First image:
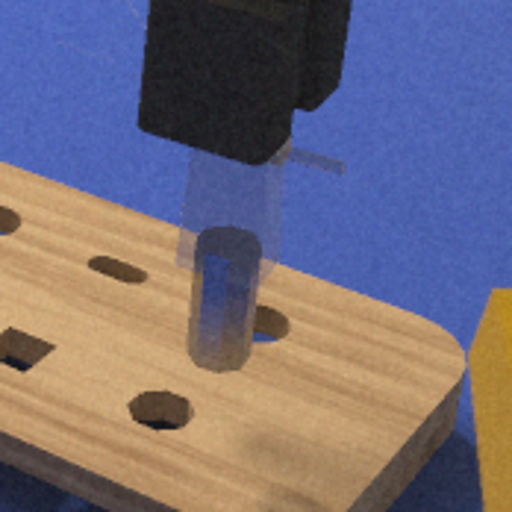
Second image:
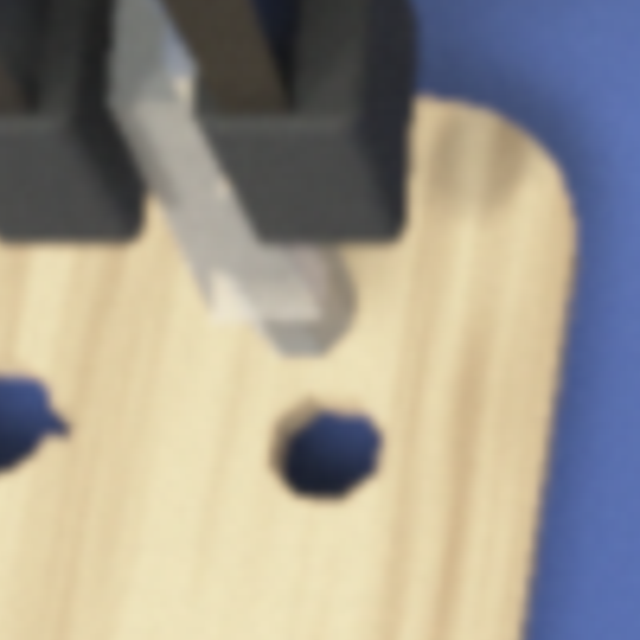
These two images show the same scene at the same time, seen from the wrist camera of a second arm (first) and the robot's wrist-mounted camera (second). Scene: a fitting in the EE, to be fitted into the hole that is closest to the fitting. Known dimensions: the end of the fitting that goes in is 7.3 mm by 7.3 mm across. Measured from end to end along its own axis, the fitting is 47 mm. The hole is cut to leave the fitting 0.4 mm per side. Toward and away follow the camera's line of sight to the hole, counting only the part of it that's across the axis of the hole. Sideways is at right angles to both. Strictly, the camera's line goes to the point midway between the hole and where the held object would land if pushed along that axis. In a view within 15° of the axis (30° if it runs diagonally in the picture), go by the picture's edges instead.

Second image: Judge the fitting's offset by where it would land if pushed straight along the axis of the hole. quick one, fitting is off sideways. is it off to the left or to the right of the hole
to the right
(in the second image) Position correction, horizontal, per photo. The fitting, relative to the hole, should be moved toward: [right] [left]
Left
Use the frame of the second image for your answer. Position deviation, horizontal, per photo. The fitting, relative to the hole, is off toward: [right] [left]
Right
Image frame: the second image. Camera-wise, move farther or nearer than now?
Nearer
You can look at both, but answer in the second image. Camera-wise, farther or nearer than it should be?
Farther
